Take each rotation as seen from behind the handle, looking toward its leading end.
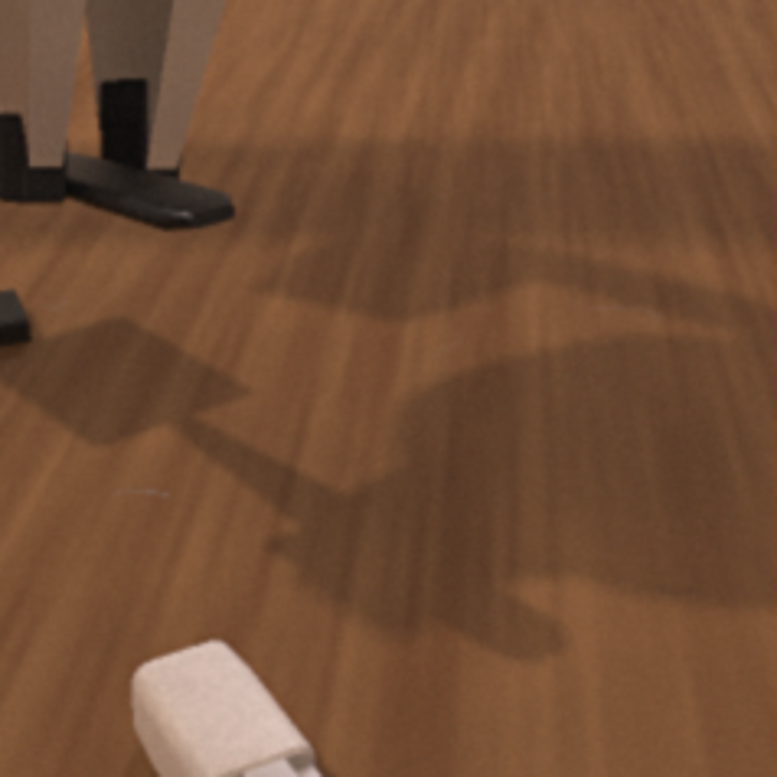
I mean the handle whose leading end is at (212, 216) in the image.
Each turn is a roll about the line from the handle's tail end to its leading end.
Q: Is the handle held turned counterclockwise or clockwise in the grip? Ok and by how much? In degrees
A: Clockwise, 11.6°
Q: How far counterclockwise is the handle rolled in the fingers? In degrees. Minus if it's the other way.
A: -11.6
